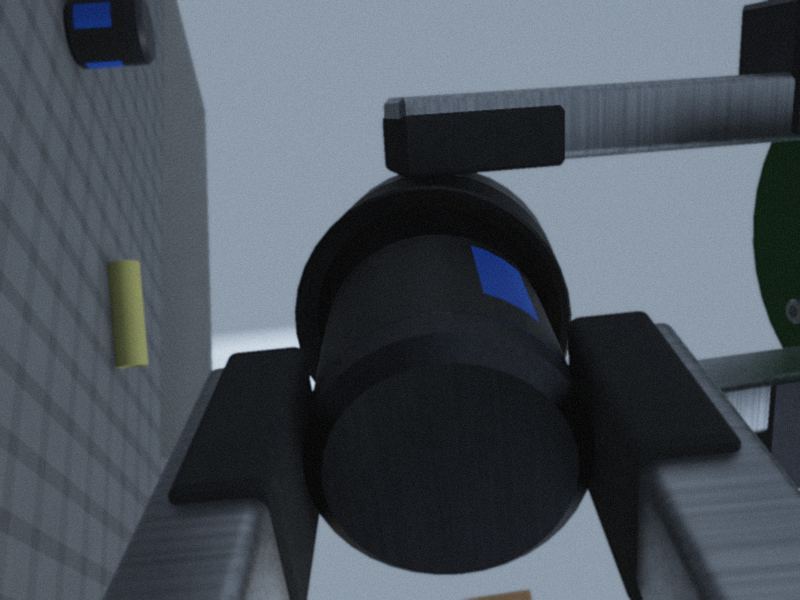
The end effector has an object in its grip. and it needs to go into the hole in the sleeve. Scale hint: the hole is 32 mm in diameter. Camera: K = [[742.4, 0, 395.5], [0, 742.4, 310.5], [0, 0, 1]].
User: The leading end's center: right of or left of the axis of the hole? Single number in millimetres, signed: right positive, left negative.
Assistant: 0.7
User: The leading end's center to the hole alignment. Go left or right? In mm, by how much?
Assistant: 0.7 mm left
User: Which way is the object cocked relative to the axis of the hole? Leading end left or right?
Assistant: Left
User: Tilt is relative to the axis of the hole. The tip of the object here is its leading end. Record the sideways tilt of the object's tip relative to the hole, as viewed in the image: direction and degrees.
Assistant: Left, 7.1°
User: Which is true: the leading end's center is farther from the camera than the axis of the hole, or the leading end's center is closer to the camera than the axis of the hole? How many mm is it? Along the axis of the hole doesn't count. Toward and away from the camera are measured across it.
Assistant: 0.7 mm closer
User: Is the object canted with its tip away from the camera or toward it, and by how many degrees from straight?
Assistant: Tip toward the camera, 6.2°
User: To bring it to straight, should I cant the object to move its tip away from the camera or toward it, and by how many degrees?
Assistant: Tip away from the camera, 6.2°
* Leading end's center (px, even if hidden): [434, 331]
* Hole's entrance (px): [430, 325]
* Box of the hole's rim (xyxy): [315, 208, 548, 431]
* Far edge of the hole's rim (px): [410, 429]
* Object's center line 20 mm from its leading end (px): [443, 413]
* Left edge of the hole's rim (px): [316, 303]
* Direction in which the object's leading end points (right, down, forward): [0.00, -0.41, 0.91]
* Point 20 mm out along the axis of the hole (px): [418, 381]
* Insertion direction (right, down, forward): [0.11, -0.29, 0.95]
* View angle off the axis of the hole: 18.4 degrees
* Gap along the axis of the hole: 4.0 mm
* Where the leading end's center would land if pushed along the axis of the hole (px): [436, 321]
